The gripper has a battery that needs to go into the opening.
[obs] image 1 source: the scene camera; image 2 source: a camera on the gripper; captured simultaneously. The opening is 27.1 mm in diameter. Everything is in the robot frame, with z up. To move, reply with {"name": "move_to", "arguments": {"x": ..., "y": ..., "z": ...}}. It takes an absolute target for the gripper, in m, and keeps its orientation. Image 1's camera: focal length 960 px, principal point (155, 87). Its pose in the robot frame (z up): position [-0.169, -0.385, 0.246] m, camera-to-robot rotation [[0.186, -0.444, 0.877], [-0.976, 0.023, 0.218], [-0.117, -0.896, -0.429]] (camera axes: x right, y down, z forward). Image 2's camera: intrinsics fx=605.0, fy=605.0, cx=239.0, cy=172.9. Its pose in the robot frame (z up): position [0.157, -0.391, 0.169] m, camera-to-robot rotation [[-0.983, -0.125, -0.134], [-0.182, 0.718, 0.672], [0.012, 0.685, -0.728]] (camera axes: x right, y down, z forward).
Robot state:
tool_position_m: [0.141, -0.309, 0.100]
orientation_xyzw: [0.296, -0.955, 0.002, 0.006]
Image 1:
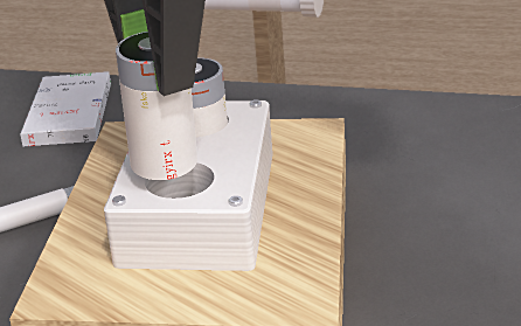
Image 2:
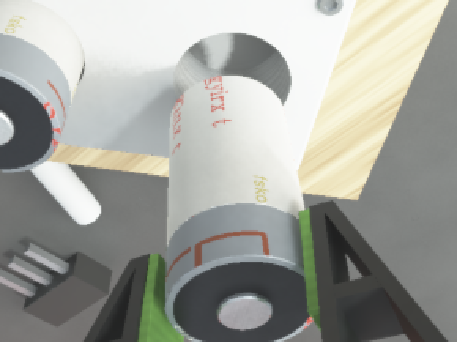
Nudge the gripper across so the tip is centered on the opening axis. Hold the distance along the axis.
{"name": "move_to", "arguments": {"x": 0.141, "y": -0.314, "z": 0.100}}

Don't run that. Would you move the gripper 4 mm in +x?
{"name": "move_to", "arguments": {"x": 0.145, "y": -0.309, "z": 0.100}}
